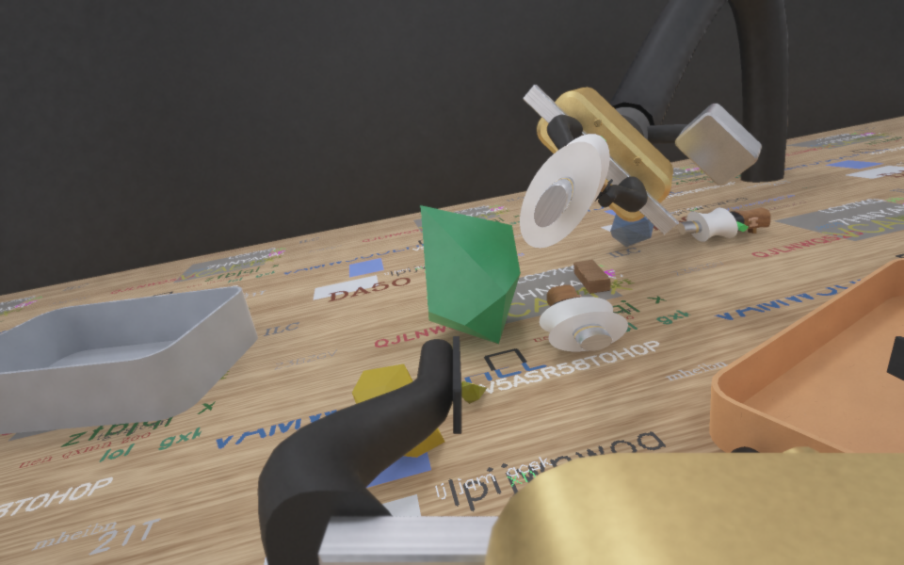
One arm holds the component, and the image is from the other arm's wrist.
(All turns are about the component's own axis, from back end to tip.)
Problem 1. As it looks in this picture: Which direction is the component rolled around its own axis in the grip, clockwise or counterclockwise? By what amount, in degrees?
14° counterclockwise
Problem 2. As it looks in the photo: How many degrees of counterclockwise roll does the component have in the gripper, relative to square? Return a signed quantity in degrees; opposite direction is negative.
14
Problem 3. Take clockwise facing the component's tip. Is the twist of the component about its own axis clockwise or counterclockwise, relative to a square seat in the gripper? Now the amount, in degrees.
14° counterclockwise
